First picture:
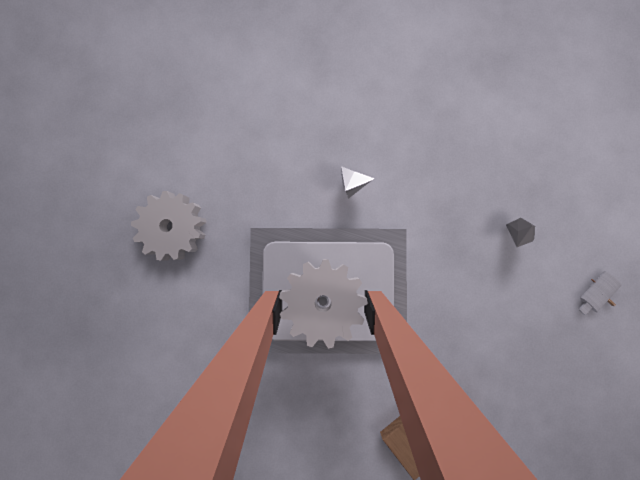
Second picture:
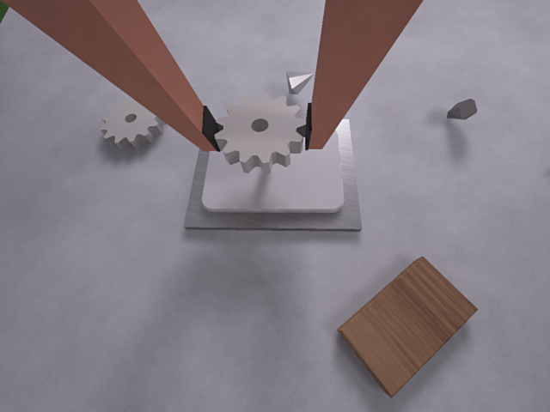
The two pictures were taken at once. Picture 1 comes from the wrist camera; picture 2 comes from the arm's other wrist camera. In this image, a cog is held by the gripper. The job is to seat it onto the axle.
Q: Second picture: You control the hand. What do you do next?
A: Shift the cog 0.1 cm nearer to the camera. Then slide it straight on.

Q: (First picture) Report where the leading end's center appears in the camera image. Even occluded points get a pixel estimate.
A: (323, 300)

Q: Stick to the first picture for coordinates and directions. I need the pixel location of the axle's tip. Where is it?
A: (322, 301)

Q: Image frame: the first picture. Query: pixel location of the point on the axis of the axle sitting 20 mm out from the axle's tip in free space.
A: (323, 308)

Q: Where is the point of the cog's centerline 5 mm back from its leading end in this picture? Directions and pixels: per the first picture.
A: (323, 302)

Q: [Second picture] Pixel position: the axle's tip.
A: (262, 143)

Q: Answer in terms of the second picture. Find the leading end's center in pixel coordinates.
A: (262, 137)

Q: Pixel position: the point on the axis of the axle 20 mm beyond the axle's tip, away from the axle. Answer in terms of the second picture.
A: (257, 113)

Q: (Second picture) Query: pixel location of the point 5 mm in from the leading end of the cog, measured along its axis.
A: (260, 131)

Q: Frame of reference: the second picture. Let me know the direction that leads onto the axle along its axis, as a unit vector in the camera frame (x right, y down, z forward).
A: [0.06, 0.42, 0.90]

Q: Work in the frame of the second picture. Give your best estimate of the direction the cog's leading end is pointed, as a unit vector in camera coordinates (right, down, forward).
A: [0.07, 0.42, 0.90]

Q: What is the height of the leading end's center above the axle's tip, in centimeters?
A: 0.3 cm

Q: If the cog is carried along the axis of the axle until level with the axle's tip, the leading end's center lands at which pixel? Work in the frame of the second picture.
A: (262, 142)

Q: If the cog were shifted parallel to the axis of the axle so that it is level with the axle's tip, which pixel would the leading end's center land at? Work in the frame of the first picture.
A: (322, 299)
